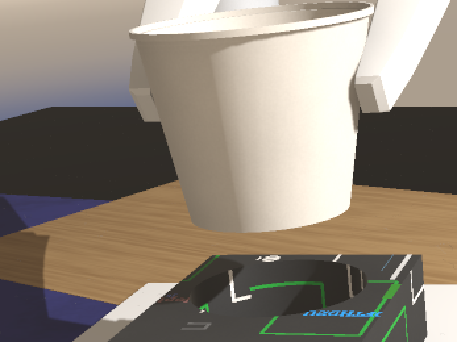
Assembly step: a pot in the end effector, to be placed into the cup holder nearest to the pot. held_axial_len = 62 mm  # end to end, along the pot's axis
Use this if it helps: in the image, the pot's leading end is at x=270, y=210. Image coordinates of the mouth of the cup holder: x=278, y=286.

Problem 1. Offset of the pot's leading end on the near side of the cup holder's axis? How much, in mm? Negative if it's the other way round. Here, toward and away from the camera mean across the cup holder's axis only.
1.1
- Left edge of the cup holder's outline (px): x=189, y=295
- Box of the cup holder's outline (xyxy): [189, 260, 367, 317]
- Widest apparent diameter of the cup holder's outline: 178 px
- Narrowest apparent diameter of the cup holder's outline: 55 px
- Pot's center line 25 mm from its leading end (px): x=262, y=134
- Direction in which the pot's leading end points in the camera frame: [0.11, 0.95, 0.28]
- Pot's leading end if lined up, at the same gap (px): x=270, y=210
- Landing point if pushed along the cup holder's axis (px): x=278, y=287
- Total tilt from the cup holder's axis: 0 deg
